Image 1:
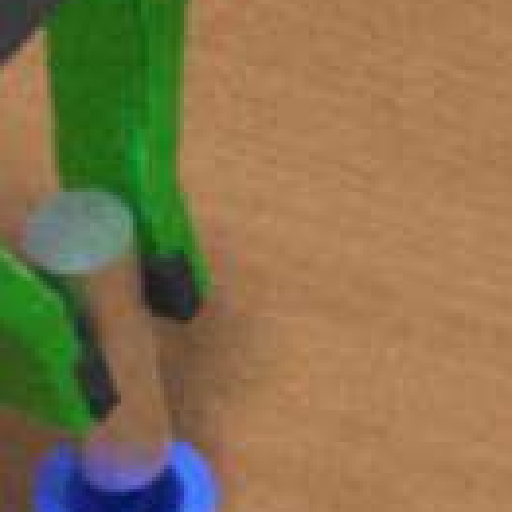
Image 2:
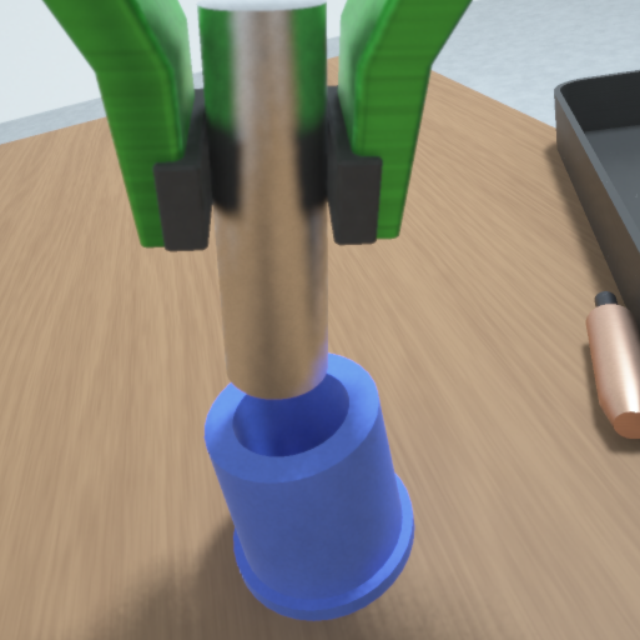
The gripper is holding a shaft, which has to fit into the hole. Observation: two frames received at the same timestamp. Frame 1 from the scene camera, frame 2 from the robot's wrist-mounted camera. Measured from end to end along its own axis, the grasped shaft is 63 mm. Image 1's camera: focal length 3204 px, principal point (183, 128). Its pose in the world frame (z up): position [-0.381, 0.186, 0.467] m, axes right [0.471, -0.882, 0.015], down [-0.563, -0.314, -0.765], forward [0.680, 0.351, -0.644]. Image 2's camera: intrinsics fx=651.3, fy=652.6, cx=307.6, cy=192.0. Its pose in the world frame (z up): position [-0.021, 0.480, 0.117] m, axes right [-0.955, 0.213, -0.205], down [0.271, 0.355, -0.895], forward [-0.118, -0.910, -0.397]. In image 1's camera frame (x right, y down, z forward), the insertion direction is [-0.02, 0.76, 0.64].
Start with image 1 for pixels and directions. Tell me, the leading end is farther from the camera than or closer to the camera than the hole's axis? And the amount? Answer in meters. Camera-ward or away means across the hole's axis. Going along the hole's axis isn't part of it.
0.0004 m farther
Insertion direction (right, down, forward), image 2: [0.20, 0.89, 0.40]
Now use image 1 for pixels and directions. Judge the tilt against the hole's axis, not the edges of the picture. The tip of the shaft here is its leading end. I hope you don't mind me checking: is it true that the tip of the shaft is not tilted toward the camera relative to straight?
Yes
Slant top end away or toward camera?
away
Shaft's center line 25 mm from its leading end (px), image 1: (105, 367)
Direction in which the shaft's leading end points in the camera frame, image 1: [0.10, 0.66, 0.75]
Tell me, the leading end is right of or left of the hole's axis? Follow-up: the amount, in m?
0.0004 m left
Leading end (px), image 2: (277, 364)
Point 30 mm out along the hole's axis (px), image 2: (252, 274)
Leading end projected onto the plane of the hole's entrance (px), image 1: (122, 491)
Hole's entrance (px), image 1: (124, 493)
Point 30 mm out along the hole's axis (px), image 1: (125, 377)
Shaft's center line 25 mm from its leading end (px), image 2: (272, 241)
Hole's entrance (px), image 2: (290, 409)
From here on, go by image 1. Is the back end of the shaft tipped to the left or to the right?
left
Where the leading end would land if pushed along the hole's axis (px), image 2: (290, 411)
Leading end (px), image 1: (122, 449)
